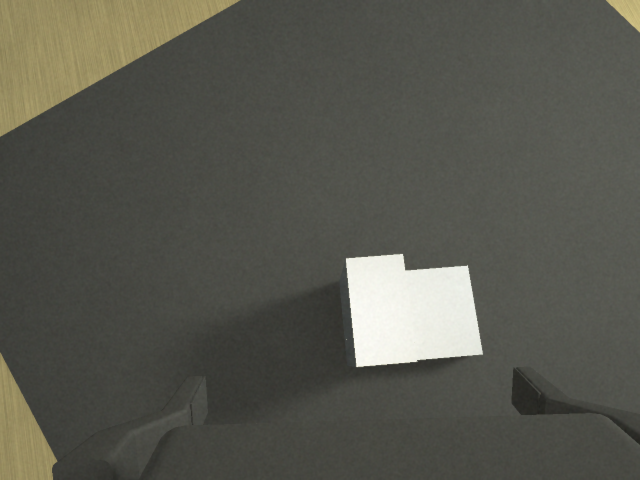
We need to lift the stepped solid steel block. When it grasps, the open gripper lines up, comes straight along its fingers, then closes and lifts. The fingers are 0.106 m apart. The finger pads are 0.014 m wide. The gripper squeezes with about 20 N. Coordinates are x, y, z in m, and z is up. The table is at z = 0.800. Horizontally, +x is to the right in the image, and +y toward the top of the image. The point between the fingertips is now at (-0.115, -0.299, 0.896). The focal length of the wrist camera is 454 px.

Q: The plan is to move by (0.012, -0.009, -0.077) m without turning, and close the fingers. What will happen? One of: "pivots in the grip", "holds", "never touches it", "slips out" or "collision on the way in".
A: never touches it
